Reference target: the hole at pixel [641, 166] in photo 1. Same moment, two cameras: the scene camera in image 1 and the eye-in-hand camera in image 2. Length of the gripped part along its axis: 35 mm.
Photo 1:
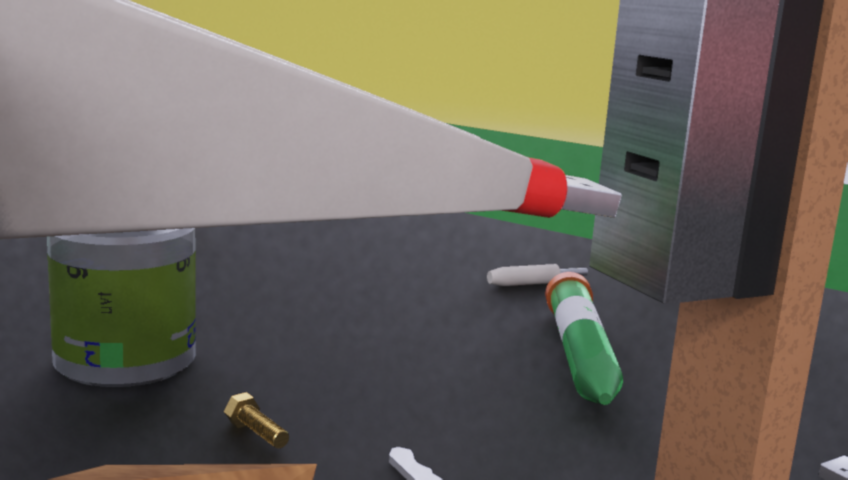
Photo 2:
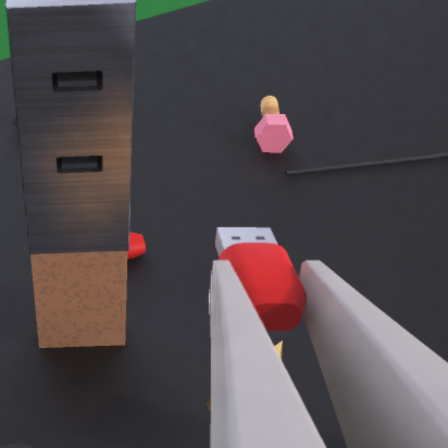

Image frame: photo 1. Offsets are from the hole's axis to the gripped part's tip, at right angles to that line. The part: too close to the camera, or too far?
Too close
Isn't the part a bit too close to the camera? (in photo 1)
Yes
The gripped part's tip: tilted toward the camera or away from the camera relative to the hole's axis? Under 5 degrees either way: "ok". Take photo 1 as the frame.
ok
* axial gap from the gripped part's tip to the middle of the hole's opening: 38.2 mm
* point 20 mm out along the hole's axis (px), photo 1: (570, 168)
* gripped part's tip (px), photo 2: (242, 236)
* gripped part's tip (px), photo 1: (600, 198)
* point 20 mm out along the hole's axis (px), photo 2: (81, 206)
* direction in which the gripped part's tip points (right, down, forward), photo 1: [0.89, 0.12, 0.43]
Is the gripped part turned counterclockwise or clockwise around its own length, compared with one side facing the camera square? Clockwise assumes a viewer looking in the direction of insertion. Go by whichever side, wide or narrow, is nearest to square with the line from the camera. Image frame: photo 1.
clockwise
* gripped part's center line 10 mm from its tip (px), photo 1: (555, 190)
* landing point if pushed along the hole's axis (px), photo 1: (756, 190)
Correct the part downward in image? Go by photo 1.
No
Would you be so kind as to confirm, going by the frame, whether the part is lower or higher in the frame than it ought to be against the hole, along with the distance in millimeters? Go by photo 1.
Lower, 6.2 mm
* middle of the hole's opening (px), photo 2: (79, 164)
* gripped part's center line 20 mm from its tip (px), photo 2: (259, 279)
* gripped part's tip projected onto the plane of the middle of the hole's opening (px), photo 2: (215, 151)
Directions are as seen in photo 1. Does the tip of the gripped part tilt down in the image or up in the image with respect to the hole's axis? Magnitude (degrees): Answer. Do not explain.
10 degrees down
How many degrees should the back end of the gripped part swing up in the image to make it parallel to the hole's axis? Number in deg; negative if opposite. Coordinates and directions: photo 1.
-10
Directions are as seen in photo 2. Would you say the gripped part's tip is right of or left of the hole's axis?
right
